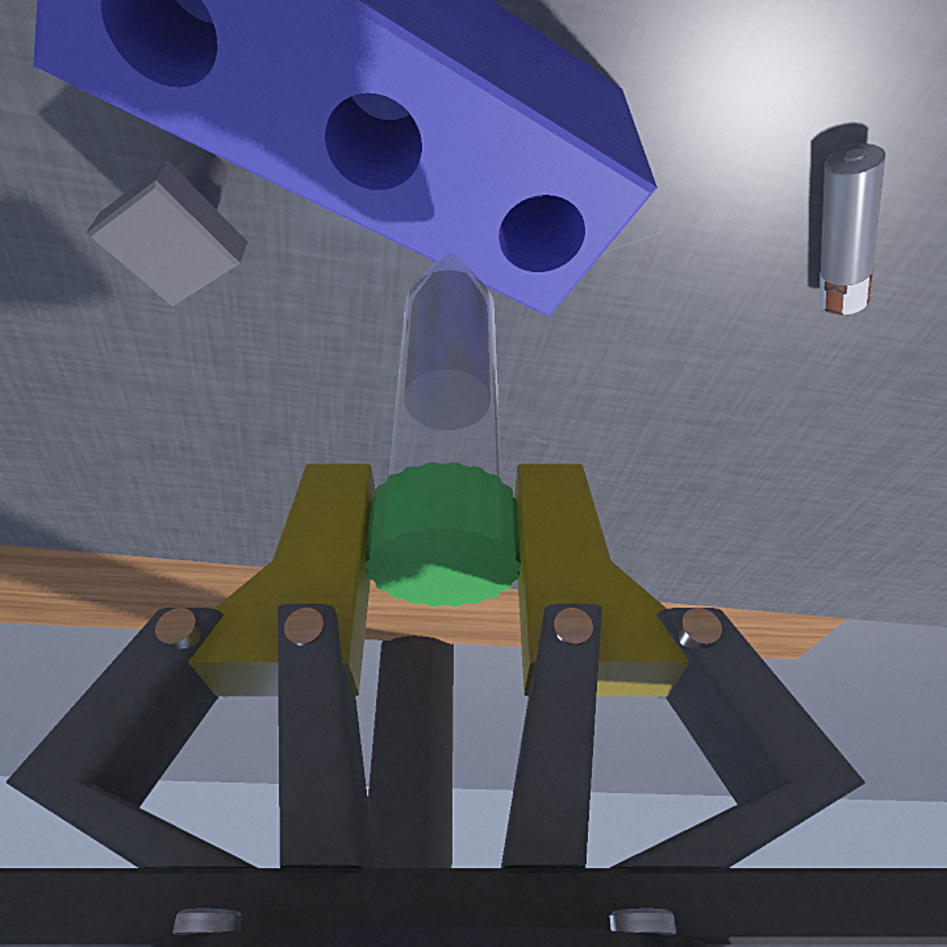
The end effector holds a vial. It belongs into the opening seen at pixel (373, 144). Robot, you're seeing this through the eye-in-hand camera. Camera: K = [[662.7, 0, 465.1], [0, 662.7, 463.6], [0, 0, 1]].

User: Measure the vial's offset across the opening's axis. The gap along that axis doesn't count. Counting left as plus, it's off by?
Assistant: -17.8 mm
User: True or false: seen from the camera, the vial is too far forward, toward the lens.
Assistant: False
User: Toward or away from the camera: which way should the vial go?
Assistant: Toward the camera
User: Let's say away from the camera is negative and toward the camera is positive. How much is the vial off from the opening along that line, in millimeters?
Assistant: -16.7 mm
